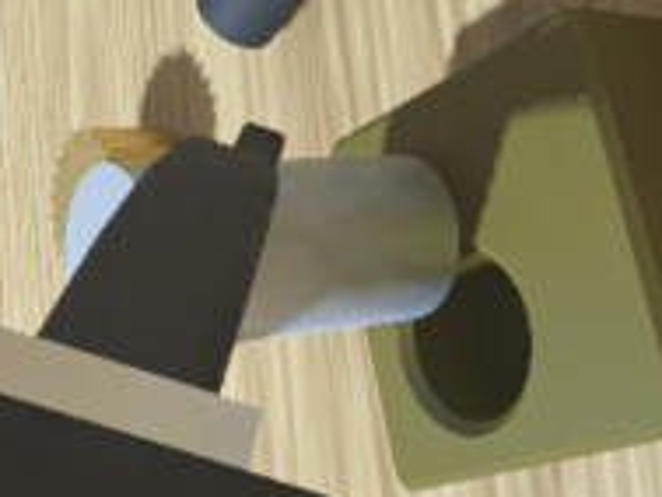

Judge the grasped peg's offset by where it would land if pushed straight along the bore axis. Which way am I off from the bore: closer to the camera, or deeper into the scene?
Deeper into the scene.
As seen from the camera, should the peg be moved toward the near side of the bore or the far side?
near
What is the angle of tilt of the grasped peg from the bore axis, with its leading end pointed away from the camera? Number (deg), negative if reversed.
-0.7
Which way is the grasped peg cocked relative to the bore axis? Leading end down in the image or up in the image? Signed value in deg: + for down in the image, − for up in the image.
-1.0
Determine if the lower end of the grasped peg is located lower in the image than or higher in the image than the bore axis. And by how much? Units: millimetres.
Higher, 16.8 mm
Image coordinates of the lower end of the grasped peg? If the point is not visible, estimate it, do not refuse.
x=404, y=236
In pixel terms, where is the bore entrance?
x=460, y=336
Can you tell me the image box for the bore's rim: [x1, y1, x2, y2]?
[404, 251, 522, 424]
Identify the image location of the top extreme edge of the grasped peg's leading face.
x=395, y=156
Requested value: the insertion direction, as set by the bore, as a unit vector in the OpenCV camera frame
[0.75, 0.02, 0.66]
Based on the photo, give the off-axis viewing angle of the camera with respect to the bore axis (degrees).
47.0°
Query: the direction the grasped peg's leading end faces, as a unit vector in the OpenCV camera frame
[0.76, 0.00, 0.65]
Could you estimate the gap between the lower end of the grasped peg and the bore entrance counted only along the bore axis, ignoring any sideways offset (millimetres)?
2.3 mm
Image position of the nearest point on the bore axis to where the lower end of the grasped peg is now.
x=449, y=338
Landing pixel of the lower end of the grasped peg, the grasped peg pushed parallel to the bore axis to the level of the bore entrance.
x=414, y=236
